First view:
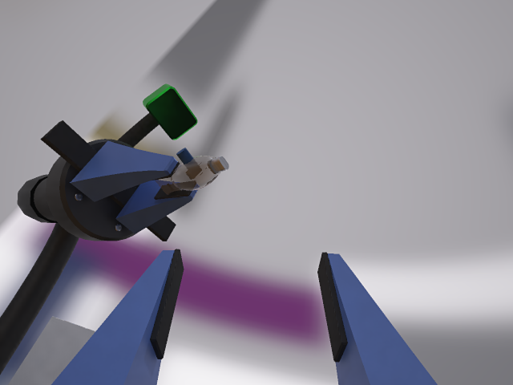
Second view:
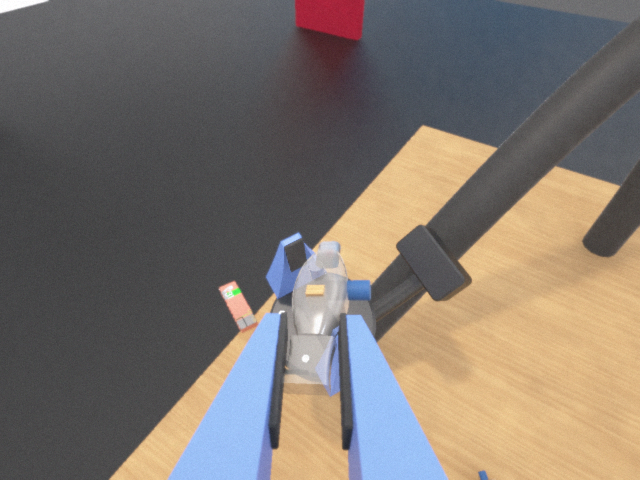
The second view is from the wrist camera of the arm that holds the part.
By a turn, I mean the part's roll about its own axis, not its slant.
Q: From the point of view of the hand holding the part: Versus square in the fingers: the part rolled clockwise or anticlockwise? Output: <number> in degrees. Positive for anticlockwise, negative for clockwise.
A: 11
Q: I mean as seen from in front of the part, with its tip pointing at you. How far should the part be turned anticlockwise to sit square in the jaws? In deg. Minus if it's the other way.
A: 11
